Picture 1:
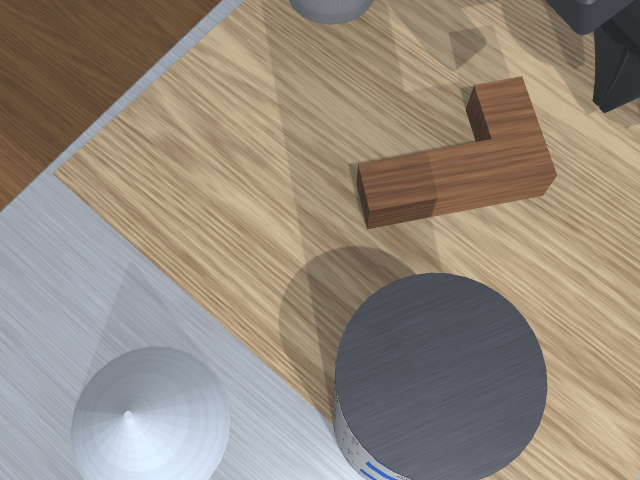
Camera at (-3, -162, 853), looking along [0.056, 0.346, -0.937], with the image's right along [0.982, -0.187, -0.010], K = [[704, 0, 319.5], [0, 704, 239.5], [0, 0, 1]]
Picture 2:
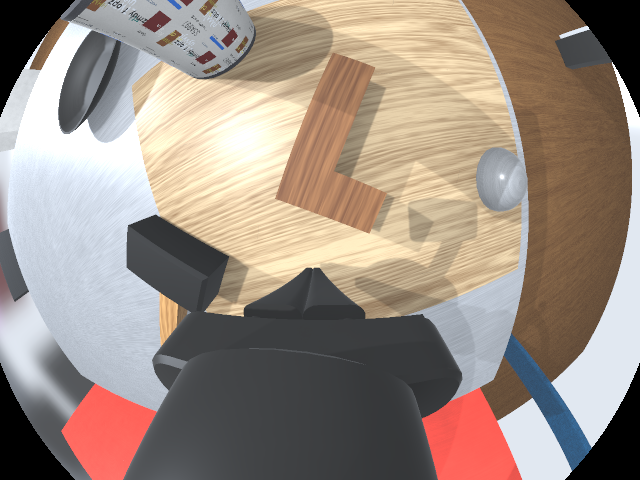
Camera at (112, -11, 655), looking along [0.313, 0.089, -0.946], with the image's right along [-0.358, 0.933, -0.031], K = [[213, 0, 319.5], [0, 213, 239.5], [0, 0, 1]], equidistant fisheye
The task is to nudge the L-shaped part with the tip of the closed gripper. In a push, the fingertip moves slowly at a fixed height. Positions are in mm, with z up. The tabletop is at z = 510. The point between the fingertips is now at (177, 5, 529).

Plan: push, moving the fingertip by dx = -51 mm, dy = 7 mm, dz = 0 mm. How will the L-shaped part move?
It slides, and turns counterclockwise by about 10° (seen from above).

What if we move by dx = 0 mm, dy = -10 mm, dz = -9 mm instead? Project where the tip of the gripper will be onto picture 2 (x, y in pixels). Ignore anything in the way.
(300, 262)

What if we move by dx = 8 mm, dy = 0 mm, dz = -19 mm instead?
(311, 269)
